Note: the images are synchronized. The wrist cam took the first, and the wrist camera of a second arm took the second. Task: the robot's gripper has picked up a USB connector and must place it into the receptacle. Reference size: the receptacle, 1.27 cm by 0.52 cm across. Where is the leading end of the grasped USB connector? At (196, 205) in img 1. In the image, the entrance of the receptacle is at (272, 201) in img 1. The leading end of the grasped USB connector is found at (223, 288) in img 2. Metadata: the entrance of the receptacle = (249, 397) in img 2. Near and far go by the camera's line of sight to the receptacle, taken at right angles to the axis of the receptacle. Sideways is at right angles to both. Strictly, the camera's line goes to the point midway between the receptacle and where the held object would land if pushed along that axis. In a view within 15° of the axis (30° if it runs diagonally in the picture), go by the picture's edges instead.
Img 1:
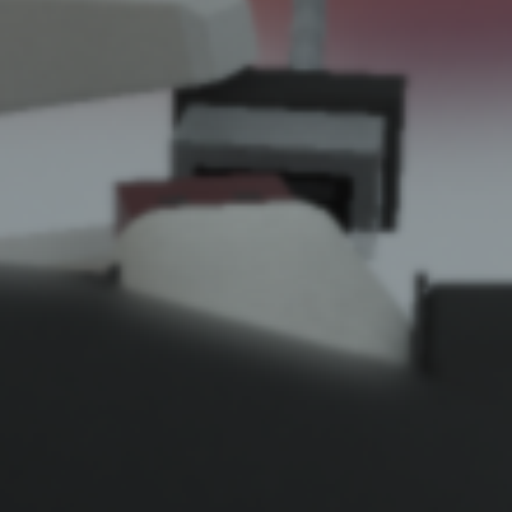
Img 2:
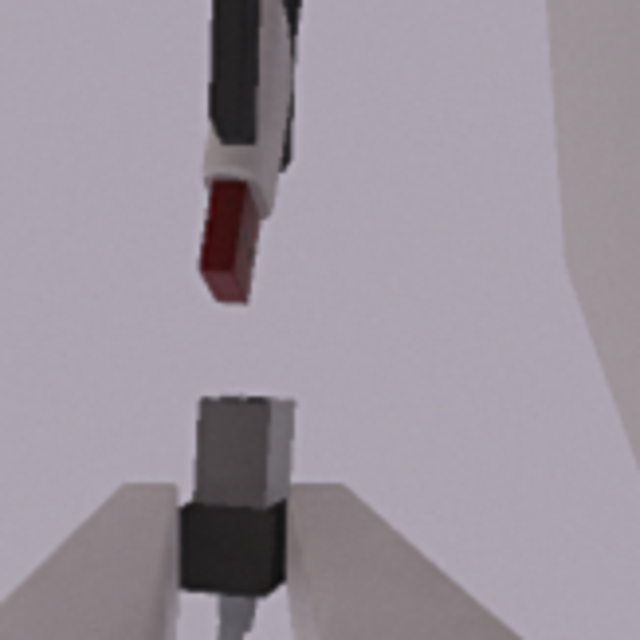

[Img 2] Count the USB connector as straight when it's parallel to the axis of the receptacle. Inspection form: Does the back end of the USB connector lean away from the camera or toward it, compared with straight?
The back end leans 16° away from the camera.
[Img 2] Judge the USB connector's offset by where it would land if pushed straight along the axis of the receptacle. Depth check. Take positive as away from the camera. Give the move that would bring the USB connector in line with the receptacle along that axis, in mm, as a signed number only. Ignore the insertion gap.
+3.7
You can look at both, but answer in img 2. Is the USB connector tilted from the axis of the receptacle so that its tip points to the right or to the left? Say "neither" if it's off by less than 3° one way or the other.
left
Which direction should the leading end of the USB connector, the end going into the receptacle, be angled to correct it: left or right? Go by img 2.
right
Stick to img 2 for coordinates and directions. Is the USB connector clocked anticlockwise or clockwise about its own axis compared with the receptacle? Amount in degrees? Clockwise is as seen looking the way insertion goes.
anticlockwise, 1°
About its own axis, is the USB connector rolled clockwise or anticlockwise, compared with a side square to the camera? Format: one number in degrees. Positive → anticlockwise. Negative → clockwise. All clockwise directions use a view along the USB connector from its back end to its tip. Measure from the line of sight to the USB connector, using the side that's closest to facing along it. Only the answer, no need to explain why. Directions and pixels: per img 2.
-13
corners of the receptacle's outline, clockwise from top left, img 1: (192, 165), (353, 174), (350, 237), (190, 228)
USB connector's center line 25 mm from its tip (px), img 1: (266, 322)
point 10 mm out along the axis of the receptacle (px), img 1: (260, 236)
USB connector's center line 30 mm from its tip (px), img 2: (258, 66)
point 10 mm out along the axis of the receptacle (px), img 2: (253, 318)
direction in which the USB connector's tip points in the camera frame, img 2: [-0.15, 0.97, -0.19]
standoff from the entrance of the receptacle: 13.4 mm
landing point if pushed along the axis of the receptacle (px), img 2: (217, 396)
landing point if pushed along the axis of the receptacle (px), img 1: (216, 161)
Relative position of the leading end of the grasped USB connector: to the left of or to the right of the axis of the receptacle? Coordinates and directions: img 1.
left
